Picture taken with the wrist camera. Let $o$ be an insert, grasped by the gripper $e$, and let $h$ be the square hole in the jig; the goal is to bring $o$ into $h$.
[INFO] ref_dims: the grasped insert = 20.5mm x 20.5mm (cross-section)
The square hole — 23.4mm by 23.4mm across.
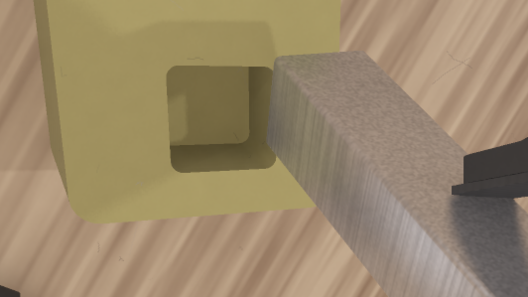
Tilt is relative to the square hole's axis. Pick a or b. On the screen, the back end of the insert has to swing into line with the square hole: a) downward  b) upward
b
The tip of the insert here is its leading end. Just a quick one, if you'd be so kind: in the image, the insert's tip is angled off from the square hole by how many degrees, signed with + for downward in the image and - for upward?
-19°
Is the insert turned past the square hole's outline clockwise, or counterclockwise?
counterclockwise
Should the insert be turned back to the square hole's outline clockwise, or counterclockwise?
clockwise
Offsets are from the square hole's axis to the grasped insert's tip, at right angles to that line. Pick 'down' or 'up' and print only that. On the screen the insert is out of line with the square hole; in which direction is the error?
up
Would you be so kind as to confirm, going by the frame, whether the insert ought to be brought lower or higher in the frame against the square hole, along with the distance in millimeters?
Lower, 7.3 mm
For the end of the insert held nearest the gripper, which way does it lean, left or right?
right
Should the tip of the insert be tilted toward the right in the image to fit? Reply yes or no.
yes
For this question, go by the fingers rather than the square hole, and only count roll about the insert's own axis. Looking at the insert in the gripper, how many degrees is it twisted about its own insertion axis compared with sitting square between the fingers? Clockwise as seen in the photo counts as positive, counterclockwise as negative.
-18°
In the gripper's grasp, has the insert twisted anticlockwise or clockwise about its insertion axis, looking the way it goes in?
Anticlockwise
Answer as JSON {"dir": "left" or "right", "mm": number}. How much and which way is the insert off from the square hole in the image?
{"dir": "right", "mm": 15.1}
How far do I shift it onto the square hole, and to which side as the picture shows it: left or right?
15.1 mm to the left
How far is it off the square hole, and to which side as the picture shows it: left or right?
15.1 mm to the right
